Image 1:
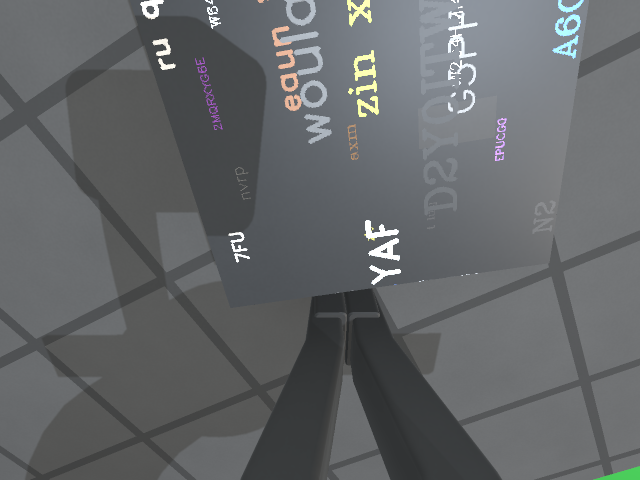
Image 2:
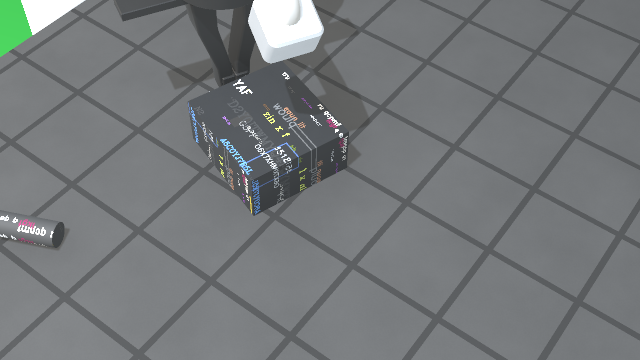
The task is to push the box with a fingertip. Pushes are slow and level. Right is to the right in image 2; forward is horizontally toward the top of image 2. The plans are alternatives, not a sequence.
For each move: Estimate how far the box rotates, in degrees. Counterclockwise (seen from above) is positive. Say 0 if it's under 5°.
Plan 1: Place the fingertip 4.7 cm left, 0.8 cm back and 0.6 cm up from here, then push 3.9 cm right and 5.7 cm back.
23
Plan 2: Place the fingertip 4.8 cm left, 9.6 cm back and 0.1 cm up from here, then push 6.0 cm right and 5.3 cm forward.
-36
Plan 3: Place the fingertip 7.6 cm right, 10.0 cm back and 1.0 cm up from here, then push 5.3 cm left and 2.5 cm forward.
-16
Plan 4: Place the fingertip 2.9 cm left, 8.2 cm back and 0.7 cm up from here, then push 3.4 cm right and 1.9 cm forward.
-13
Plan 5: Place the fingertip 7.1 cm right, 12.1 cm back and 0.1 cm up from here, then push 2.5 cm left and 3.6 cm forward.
0
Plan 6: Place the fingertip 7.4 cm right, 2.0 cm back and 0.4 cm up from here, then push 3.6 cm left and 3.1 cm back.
0
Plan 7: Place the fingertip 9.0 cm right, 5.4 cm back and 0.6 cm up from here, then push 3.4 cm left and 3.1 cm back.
-34
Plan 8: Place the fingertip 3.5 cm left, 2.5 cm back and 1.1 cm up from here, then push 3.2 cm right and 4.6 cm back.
29
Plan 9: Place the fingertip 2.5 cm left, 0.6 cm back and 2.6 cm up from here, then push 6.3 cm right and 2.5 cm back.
-29
